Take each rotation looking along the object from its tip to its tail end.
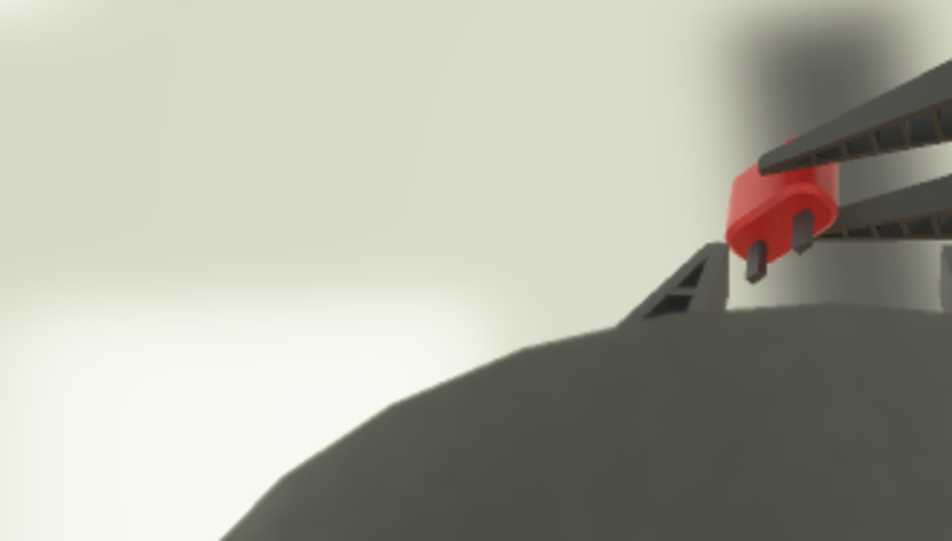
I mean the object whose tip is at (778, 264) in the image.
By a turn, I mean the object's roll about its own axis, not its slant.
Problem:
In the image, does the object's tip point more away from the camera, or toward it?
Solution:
toward

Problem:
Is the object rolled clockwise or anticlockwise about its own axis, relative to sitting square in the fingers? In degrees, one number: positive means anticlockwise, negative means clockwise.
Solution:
24
